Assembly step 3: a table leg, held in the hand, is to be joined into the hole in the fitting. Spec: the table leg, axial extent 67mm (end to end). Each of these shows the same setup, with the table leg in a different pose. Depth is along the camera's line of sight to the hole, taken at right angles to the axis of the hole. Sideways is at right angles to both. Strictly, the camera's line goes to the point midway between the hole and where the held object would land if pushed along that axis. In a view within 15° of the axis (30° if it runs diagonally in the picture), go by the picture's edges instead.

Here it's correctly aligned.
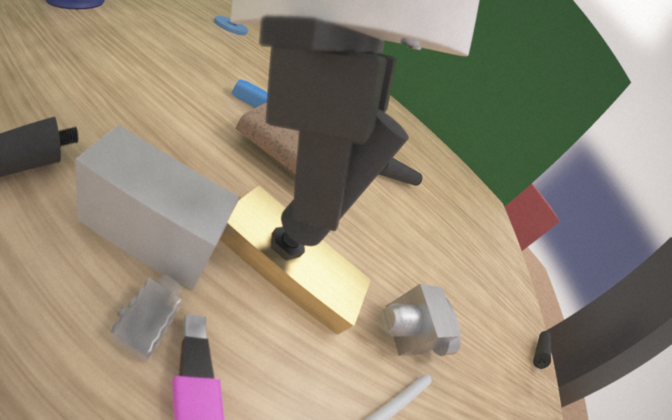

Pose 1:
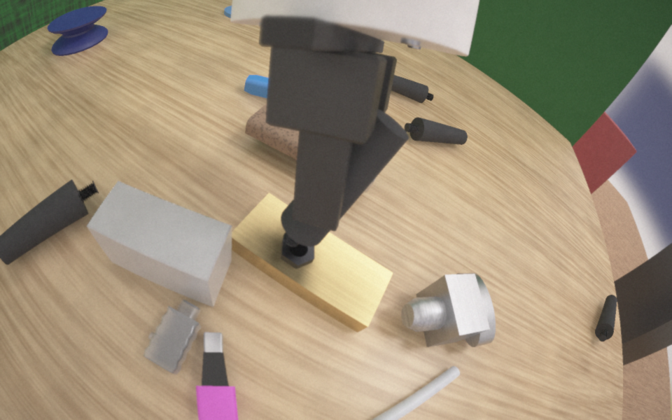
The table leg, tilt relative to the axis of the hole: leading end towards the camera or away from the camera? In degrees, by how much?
14° towards
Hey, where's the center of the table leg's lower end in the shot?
x=290, y=239
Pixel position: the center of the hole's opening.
x=298, y=248
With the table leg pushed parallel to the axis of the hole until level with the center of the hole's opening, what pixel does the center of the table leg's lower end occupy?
x=289, y=243

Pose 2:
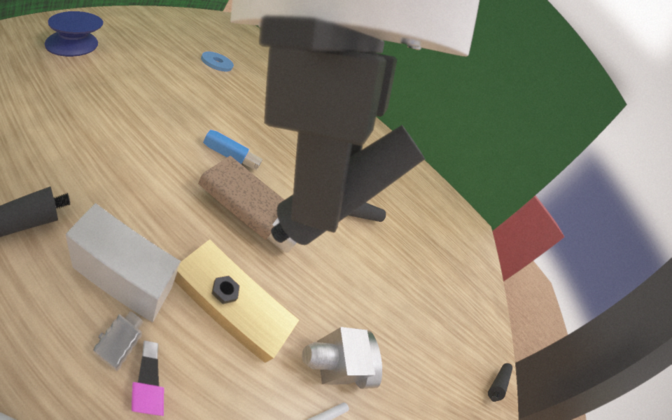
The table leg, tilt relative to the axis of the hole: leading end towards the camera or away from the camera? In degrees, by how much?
9° towards
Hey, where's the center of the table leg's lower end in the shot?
x=277, y=235
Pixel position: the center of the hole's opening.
x=226, y=288
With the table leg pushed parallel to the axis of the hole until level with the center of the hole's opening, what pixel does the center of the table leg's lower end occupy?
x=233, y=292

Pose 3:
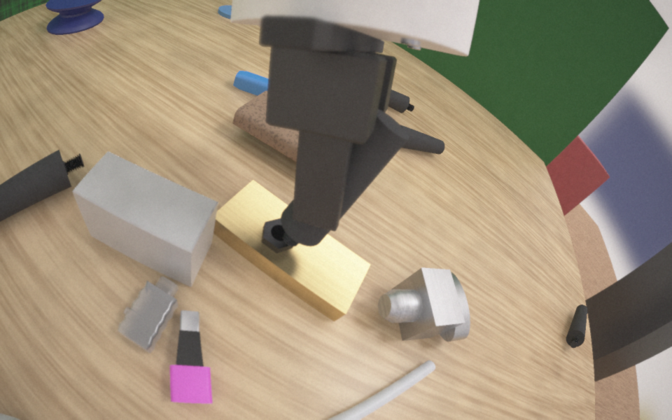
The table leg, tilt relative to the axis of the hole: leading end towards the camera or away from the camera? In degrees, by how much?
10° towards
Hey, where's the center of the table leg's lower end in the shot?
x=290, y=239
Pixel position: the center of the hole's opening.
x=280, y=232
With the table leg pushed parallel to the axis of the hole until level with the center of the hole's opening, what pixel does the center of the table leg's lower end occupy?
x=288, y=243

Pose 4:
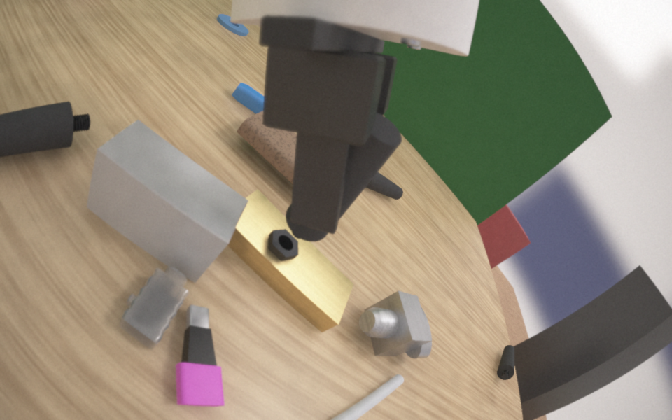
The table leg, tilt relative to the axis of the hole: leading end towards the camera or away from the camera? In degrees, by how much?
17° away
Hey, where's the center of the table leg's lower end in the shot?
x=299, y=231
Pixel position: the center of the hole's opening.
x=285, y=242
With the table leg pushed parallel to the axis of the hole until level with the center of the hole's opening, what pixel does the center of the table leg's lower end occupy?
x=286, y=243

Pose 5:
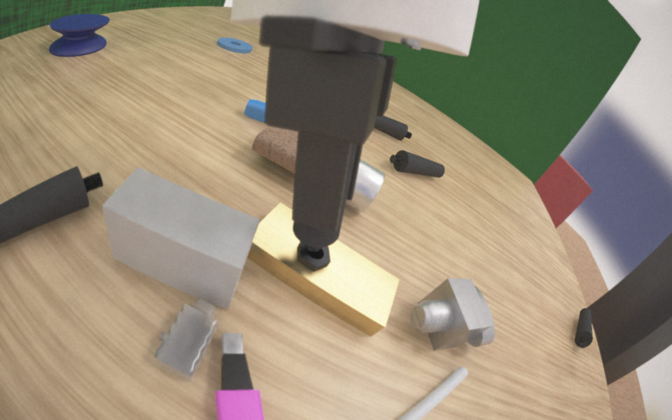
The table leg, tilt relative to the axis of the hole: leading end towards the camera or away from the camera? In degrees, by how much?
6° away
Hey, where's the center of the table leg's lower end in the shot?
x=313, y=245
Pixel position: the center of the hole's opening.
x=315, y=251
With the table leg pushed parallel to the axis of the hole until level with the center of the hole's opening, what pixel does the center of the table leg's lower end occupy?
x=310, y=249

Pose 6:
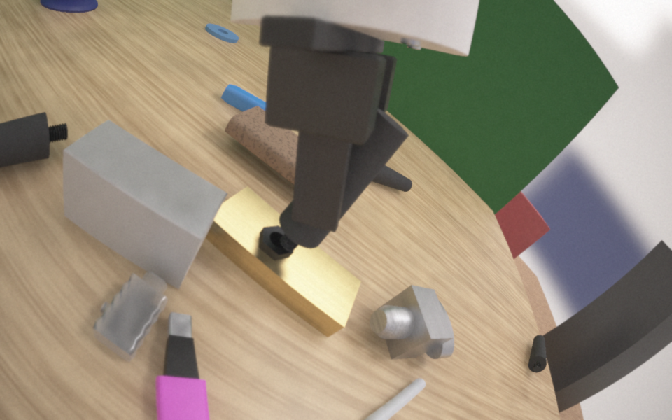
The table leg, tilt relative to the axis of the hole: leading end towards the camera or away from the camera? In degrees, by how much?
3° towards
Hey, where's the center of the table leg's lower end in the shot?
x=287, y=244
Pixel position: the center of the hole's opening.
x=278, y=239
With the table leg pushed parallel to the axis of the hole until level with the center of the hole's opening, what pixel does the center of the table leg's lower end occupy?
x=286, y=245

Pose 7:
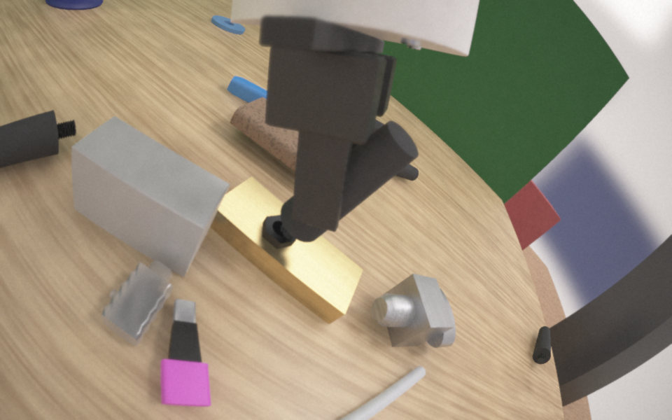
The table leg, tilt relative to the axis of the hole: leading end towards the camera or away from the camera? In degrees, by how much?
5° away
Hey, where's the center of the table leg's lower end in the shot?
x=287, y=231
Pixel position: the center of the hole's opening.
x=281, y=228
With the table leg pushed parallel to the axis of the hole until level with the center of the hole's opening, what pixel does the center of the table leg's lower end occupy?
x=287, y=232
